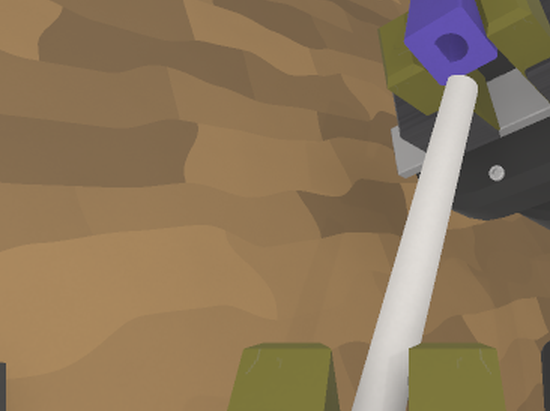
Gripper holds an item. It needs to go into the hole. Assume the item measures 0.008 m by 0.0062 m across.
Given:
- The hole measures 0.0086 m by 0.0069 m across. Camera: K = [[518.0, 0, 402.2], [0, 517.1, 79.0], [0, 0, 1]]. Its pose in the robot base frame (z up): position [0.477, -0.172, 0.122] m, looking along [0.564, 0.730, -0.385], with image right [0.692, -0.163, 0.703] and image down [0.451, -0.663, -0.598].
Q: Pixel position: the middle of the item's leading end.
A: (461, 87)

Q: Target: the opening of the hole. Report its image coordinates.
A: (450, 48)

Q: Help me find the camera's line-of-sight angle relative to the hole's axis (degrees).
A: 33

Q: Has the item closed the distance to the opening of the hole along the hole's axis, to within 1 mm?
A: no

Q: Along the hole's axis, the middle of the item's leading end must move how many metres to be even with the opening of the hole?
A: 0.0132 m

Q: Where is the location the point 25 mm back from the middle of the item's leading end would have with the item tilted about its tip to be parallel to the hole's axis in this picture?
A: (461, 164)

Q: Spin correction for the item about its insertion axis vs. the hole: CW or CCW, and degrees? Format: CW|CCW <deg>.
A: CCW 19

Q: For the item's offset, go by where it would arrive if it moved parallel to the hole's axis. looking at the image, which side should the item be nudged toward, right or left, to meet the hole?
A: left

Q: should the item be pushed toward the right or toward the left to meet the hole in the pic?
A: toward the left

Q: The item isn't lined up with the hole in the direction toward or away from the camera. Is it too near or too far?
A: Too far

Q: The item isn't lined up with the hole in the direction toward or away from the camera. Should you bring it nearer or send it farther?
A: Nearer

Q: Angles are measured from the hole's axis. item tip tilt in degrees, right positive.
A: 10

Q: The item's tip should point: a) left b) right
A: a

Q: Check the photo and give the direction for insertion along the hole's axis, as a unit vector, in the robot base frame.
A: [0.24, 0.96, 0.11]

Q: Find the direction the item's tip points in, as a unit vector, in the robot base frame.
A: [0.26, 0.91, 0.33]

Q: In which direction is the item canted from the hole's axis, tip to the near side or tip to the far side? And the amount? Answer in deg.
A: 7° to the near side

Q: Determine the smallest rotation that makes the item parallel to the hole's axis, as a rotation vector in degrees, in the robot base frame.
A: [-12, 3, 2]
